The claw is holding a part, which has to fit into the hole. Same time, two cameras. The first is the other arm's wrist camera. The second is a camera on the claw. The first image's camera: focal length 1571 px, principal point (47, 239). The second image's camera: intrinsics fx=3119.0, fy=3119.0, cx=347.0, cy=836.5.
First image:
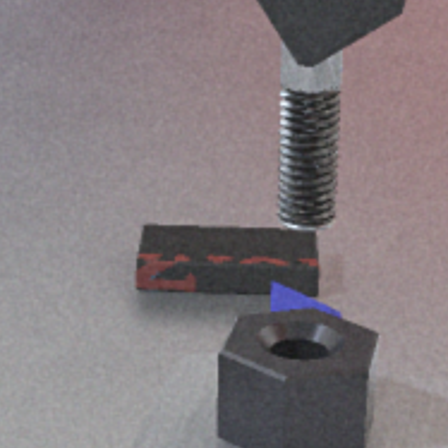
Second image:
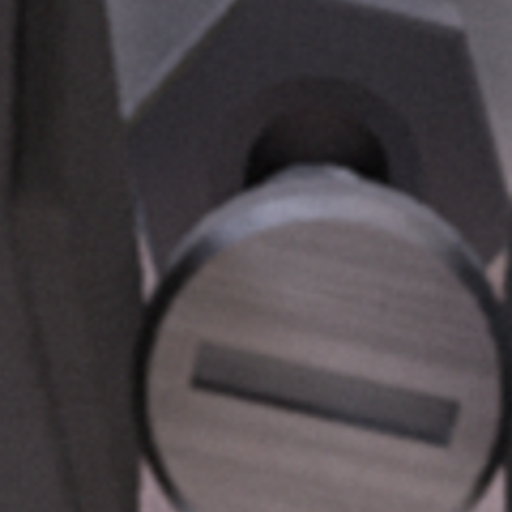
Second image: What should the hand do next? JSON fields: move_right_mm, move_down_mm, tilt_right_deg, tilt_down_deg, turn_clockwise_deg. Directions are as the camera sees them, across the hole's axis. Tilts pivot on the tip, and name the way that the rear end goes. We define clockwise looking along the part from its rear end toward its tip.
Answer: {"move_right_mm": 0.0, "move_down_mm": -0.1, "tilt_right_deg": -1, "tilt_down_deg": 1, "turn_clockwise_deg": 0}
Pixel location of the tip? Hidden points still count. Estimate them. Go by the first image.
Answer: (306, 221)
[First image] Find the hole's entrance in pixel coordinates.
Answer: (299, 340)
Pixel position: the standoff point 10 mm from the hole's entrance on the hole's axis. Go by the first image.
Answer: (304, 251)
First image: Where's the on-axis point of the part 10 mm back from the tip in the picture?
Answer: (309, 125)
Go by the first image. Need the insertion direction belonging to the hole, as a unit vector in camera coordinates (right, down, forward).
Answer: [0.02, 0.92, 0.39]
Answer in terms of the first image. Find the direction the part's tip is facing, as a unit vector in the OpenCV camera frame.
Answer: [0.03, 0.93, 0.37]
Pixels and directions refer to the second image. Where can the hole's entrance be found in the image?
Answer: (316, 186)
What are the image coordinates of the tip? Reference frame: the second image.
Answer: (315, 242)
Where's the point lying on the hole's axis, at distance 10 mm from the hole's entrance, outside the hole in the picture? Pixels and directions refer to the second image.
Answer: (316, 226)
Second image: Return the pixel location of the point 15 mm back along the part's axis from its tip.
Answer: (320, 313)
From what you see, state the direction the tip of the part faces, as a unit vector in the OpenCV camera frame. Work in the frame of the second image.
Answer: [-0.02, -0.34, 0.94]
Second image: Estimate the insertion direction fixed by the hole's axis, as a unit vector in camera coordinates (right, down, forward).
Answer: [-0.01, -0.35, 0.94]
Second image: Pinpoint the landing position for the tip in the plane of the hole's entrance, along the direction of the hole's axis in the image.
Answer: (316, 188)
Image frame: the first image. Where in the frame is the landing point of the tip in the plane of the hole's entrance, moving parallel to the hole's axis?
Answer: (300, 340)
